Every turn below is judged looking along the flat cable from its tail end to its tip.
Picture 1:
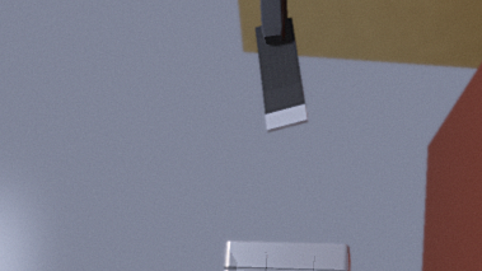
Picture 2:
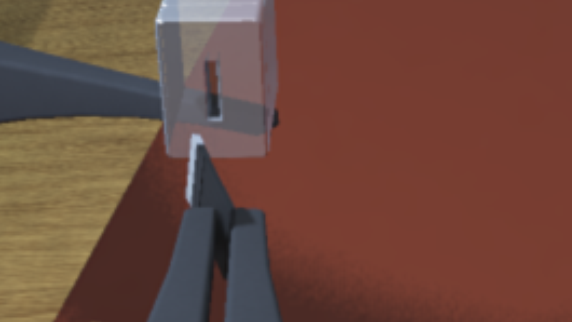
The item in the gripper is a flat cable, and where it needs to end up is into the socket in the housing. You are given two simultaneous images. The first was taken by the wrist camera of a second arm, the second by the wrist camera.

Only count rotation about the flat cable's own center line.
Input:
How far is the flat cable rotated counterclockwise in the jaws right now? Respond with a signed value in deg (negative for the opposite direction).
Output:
-5.1

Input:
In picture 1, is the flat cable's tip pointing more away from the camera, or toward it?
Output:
Toward

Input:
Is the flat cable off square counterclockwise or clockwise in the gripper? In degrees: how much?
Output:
5.1° clockwise
